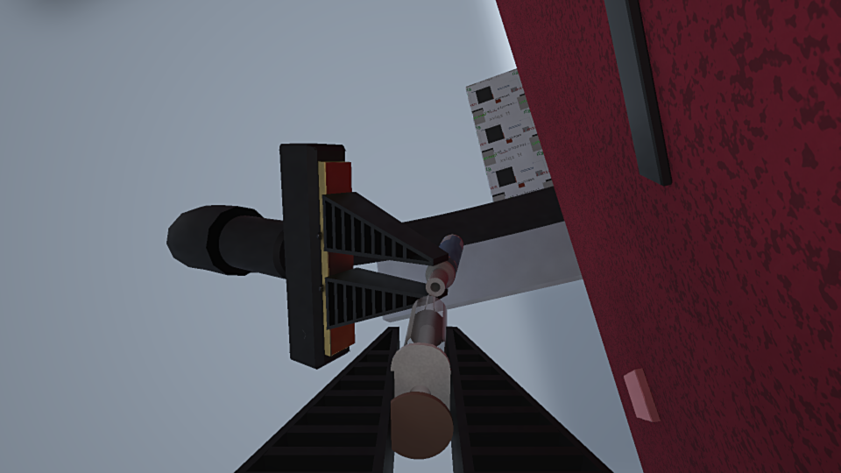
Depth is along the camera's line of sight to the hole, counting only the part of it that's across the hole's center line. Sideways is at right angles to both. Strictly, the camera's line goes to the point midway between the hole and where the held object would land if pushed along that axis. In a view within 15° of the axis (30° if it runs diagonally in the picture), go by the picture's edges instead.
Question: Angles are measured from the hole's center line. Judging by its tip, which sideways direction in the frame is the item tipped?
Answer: Left
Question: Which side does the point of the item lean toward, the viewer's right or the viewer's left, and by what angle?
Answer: The viewer's left, 6°
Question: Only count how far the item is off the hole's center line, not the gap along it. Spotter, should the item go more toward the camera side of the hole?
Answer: Yes
